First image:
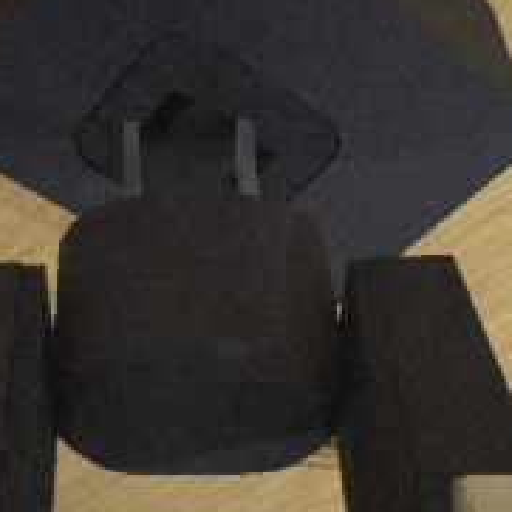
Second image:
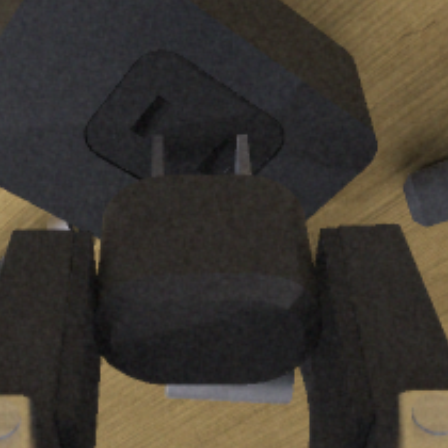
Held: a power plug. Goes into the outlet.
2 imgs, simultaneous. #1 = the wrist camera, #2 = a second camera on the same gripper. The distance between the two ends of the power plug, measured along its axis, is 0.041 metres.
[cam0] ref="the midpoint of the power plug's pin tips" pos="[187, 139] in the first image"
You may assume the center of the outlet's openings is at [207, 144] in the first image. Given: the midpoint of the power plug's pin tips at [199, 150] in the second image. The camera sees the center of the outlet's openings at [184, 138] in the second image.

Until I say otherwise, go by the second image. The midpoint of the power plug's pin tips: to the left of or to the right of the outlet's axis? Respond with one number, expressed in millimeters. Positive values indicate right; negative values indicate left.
2.3
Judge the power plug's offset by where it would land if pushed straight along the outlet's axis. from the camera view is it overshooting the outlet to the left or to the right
to the right
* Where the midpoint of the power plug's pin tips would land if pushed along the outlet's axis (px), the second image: [199, 146]
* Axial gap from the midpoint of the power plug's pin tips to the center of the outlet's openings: 1.2 mm
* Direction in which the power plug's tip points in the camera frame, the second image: [0.00, -0.71, 0.70]
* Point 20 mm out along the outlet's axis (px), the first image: [214, 263]
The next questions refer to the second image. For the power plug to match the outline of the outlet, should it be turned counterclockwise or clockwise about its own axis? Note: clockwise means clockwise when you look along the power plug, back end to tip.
Clockwise
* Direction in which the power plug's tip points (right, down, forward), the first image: [0.00, -0.79, 0.62]
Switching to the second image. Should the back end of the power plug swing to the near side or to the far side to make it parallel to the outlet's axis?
Far side
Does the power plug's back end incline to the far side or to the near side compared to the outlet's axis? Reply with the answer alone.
Near side
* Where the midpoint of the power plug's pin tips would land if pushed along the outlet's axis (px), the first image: [187, 133]
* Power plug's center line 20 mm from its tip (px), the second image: [203, 233]
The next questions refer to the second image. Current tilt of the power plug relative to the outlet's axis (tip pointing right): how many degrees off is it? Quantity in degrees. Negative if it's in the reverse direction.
0
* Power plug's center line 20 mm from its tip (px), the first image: [192, 266]
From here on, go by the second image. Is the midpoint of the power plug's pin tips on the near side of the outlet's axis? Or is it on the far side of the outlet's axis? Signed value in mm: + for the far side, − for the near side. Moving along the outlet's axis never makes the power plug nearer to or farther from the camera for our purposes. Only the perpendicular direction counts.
1.6
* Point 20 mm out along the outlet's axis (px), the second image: [186, 224]
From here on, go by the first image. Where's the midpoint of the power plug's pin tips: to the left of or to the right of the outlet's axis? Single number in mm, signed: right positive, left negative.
-2.2
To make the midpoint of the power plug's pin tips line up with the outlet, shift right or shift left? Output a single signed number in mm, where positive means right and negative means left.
2.2
